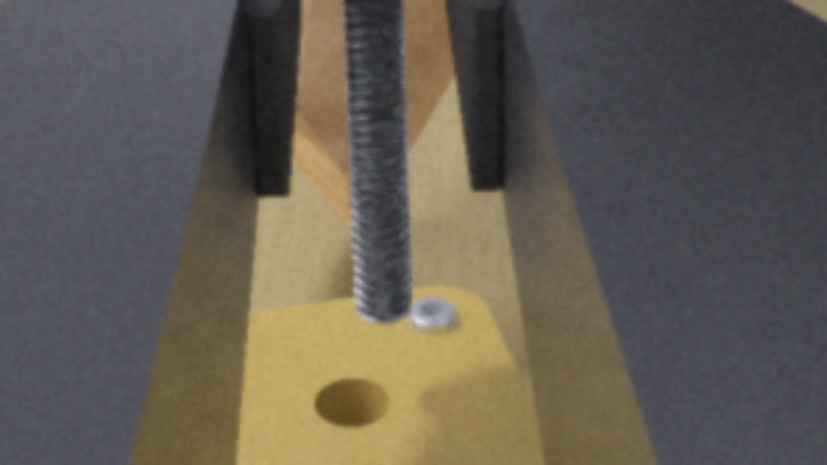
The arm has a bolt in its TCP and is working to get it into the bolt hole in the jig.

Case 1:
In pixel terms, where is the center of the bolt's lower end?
(383, 309)
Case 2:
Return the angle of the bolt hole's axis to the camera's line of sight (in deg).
53
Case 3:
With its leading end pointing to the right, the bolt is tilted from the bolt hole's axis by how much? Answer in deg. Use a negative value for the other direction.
0
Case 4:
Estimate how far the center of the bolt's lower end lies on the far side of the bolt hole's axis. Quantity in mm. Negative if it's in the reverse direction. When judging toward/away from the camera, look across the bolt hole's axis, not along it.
0
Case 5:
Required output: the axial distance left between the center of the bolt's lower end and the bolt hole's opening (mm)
9
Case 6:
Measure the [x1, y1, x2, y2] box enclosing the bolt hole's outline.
[314, 378, 390, 427]
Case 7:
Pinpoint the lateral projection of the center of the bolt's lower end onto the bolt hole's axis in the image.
(348, 312)
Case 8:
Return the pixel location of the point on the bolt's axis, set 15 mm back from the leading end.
(378, 148)
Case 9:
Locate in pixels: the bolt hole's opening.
(352, 402)
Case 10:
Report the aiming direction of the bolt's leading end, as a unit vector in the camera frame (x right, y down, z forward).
[0.04, 0.95, 0.30]
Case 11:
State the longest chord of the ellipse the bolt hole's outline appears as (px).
76
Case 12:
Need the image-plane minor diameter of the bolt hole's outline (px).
49
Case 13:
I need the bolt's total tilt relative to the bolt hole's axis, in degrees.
0
